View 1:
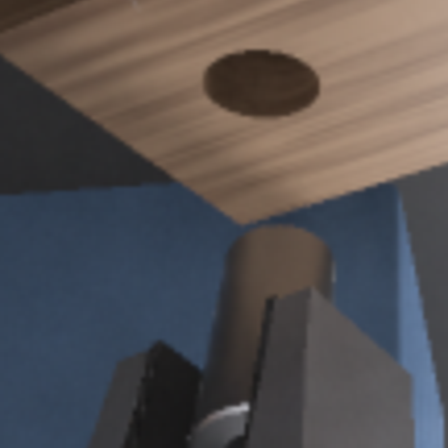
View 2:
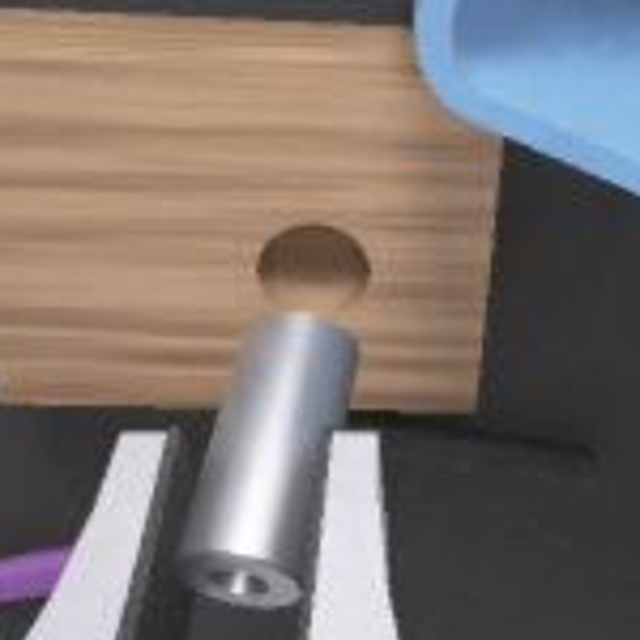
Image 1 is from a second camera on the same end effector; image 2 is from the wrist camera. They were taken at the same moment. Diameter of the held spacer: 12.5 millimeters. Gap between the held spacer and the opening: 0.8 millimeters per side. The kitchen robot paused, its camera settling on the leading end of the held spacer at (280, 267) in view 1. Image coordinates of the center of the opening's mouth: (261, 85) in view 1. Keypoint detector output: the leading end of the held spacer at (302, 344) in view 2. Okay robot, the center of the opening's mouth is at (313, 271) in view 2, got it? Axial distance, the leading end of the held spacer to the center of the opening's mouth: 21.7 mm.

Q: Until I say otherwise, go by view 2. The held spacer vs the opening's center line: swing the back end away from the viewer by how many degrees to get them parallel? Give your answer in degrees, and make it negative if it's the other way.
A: -20
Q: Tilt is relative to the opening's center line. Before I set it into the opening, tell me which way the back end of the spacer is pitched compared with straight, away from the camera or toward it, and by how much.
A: Away from the camera by 20°
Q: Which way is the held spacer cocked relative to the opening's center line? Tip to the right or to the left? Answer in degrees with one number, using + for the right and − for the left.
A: 8
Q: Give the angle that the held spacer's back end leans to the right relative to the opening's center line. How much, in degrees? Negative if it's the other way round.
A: -8
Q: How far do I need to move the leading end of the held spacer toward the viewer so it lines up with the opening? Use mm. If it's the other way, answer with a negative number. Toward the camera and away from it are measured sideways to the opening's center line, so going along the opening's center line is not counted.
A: -6
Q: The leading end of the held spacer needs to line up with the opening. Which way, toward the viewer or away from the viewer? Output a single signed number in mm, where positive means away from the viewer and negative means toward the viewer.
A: 6
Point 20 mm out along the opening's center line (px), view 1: (251, 232)
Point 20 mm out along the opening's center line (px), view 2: (303, 376)
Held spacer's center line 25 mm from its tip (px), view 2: (240, 573)
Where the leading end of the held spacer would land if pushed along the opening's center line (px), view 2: (314, 231)
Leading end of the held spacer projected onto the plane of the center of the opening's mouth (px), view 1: (288, 109)
